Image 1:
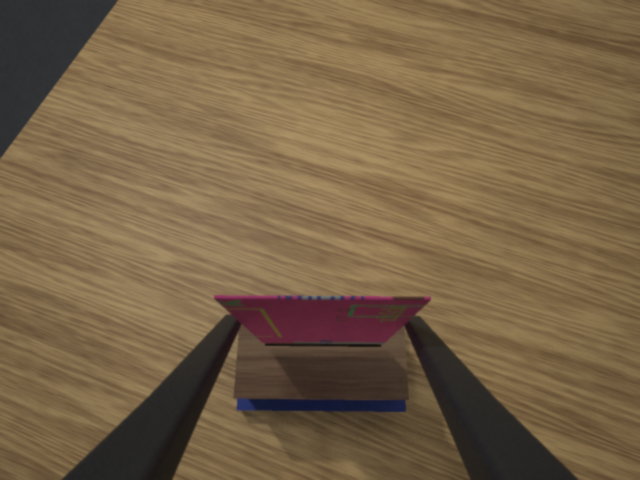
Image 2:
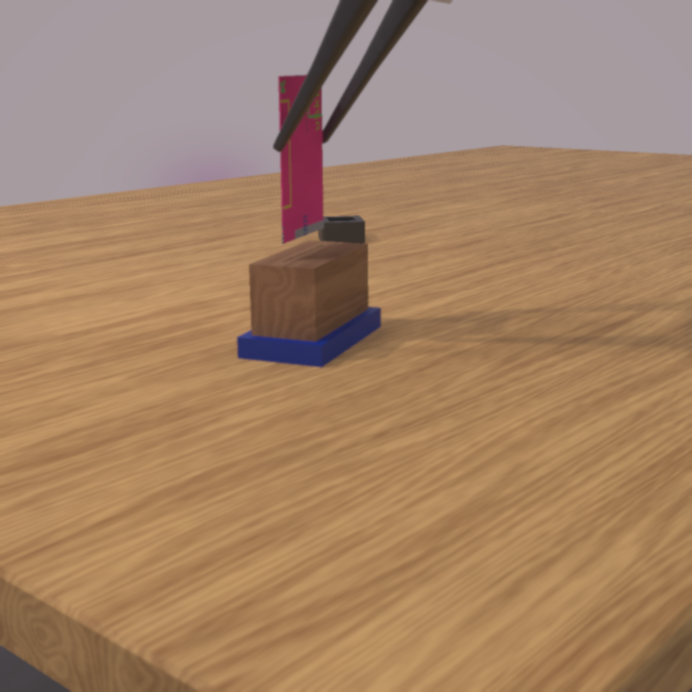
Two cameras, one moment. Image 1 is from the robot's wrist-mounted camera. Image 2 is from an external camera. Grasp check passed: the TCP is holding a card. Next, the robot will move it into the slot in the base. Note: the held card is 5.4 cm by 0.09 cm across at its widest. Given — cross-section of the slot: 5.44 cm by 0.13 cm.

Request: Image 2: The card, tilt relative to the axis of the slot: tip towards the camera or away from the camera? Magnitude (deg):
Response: 0 degrees

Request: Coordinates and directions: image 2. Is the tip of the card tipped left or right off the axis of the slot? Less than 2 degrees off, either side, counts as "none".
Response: none
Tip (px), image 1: (323, 342)
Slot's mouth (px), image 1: (323, 345)
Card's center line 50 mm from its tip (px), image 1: (322, 322)
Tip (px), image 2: (303, 235)
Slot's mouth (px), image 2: (304, 252)
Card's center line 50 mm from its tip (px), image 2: (302, 143)
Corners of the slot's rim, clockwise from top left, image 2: (283, 261), (321, 245), (323, 245), (285, 261)
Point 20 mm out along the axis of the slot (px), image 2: (303, 216)
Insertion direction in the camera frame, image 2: [0.01, 0.96, 0.27]
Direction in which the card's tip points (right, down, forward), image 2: [0.01, 0.96, 0.27]
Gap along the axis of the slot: 9.5 mm
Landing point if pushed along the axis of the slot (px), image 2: (304, 252)
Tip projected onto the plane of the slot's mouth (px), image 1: (323, 345)

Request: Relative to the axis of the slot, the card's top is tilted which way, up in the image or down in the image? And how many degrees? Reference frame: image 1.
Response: 0 degrees
